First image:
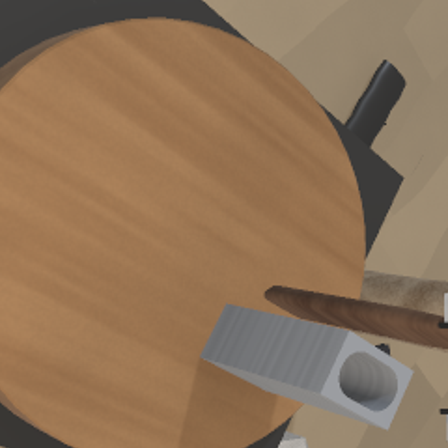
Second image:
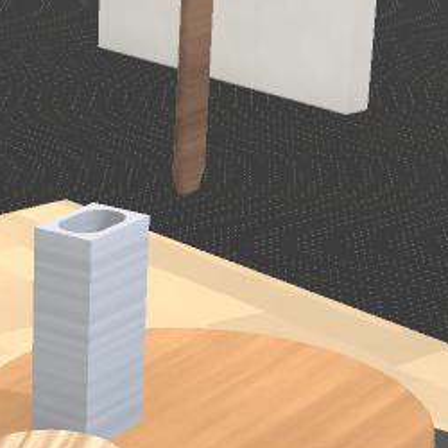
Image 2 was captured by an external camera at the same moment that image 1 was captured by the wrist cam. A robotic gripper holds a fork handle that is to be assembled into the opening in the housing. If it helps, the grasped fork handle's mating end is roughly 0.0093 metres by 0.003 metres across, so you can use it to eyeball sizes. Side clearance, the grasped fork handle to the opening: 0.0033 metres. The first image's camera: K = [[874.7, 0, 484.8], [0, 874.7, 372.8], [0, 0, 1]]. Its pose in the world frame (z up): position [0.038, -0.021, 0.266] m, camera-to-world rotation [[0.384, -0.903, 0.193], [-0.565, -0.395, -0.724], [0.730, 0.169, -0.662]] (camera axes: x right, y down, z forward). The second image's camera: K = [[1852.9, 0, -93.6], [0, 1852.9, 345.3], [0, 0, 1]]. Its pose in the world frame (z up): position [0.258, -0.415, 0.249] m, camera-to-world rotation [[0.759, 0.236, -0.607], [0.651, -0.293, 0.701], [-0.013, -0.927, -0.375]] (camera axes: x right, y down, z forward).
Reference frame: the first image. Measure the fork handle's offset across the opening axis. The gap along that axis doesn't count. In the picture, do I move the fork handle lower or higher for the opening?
Move it lower in the picture.
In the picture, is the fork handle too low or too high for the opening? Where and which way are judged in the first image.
It's too high in the picture.
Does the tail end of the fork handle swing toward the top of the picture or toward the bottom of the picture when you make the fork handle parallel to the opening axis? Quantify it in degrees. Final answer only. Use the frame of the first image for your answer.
0°
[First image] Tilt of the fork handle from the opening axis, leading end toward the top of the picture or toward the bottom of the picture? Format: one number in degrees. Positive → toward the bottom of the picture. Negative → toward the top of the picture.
0
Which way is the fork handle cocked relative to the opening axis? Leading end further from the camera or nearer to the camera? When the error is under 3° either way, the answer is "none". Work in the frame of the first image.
none
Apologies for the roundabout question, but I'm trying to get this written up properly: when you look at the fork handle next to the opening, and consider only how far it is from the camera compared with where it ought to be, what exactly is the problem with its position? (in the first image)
It's too close to the camera
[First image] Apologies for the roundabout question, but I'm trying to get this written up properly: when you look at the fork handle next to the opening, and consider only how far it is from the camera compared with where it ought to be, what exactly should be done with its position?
Move it farther from the camera
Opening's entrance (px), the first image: x=369, y=382
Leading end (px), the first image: x=276, y=299
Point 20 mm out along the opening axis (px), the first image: x=439, y=401
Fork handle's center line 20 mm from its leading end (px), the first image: x=347, y=313
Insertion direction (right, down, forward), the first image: [-0.73, -0.17, 0.66]
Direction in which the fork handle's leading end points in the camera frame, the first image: [-0.73, -0.17, 0.66]
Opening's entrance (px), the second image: x=92, y=221
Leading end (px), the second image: x=187, y=191
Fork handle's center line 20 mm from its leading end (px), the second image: x=192, y=94
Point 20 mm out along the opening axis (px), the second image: x=95, y=120
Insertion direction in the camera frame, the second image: [0.01, 0.93, 0.38]
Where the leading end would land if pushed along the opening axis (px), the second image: x=187, y=191
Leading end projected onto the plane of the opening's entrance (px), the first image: x=275, y=299
